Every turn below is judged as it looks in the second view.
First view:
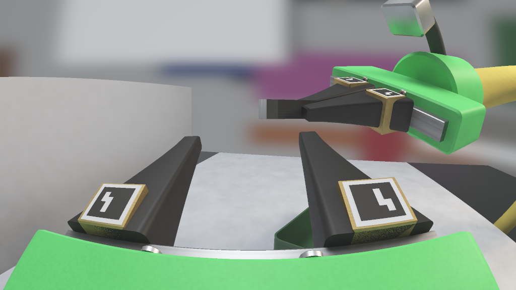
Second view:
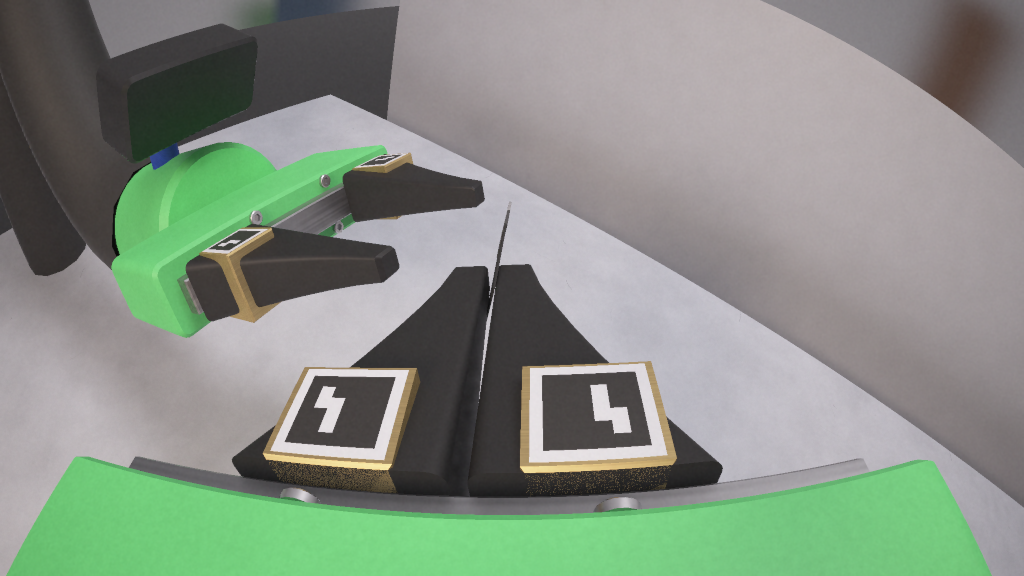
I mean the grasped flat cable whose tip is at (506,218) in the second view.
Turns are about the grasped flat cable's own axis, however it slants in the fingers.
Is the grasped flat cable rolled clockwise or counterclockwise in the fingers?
Clockwise
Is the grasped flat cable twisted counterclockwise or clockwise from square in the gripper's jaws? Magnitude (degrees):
16 degrees clockwise
